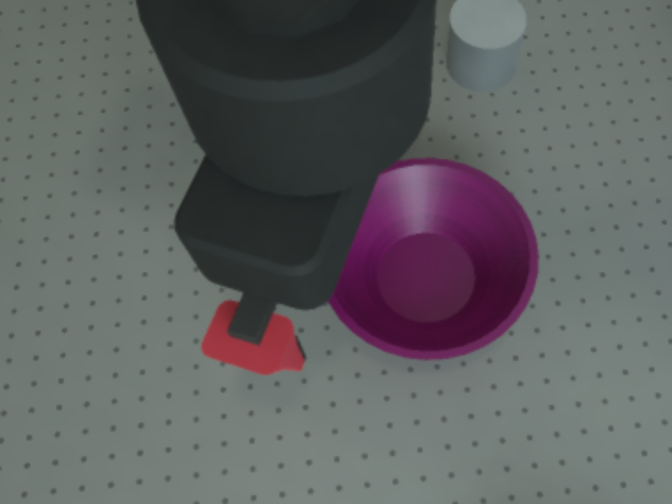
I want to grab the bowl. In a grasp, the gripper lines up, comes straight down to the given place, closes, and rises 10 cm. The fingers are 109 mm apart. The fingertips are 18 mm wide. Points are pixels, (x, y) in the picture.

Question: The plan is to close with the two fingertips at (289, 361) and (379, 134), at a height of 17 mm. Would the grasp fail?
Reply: Yes
